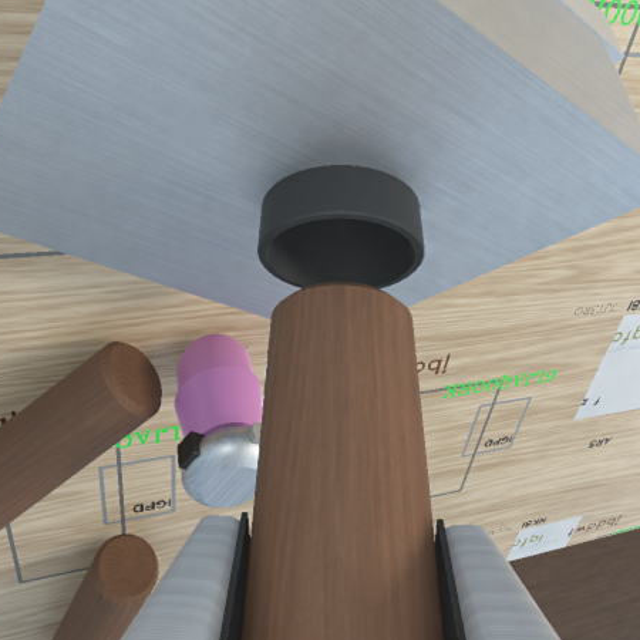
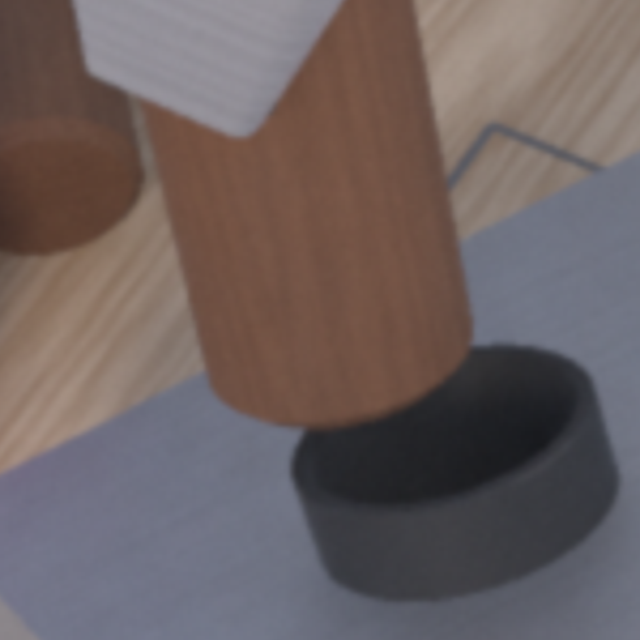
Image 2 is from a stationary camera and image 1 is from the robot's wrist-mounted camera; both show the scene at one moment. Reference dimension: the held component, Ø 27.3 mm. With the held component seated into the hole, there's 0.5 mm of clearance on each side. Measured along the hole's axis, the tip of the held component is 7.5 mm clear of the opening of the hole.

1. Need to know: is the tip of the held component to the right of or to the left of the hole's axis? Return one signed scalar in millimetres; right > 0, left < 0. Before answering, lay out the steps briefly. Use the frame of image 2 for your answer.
Tip at (343, 366), hole at (440, 425)
Gap along the axis ≈ 7.5 mm
Pushed straight in, it lands at (364, 429)
Its miss has a component of 73.9 px left
Scale that way ≈ 9.88 px/mm
Offset = 73.9 / 9.88 = 7.5 mm
Answer: -7.5

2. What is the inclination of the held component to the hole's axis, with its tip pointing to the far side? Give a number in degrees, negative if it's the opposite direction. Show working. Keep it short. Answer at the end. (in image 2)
If it were straight, the held component would be seen about 63° from end-on
It's seen about 61° from end-on
Its rear end leans 63 - 61 = 2° to the near side, so its tip points to the far side
Answer: 2

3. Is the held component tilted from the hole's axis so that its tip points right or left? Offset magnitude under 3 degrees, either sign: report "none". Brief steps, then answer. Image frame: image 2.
Tip at (343, 366)
30 mm back along its center line: (286, 97)
If it were straight, that would be at (256, 100)
The difference has a component of 28.7 px right
At about 10.49 px/mm, that's 28.7 / 10.49 = 2.7 mm
Its rear end leans asin(2.7 / 30) = 5° that way, so its tip points left
Answer: left

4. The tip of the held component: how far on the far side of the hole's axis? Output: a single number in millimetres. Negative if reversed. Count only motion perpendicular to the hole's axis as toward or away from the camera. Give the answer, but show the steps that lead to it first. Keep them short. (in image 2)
Image 2: tip at (343, 366), hole at (440, 425)
Image 1: tip at (341, 313), hole at (340, 258)
Let g be the gap along the axis, d the offset away from image 2's camera, and s the offset to the right in image 2
s ≈ -7.5 mm
In image 2 it looks 8.6 mm out along the axis: 0.88 g + 0.48 d + 0.01 s = 8.6
In image 1 it looks 0.1 mm across the axis (right is positive): -0.87 d - 0.49 s = 0.1
Solving: g = 7.6 mm, d = 4.1 mm
Answer: 4.1
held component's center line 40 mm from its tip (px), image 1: (341, 559)
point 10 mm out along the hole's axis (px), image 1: (340, 307)
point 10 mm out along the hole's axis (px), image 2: (414, 340)
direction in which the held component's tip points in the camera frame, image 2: [0.19, 0.83, 0.52]
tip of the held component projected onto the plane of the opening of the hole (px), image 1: (340, 278)

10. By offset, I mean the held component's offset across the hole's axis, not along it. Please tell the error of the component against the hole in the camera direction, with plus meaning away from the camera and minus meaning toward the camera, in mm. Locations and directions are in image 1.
+8.6 mm

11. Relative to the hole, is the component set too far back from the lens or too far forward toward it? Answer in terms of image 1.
Too far back from the lens, 8.6 mm.
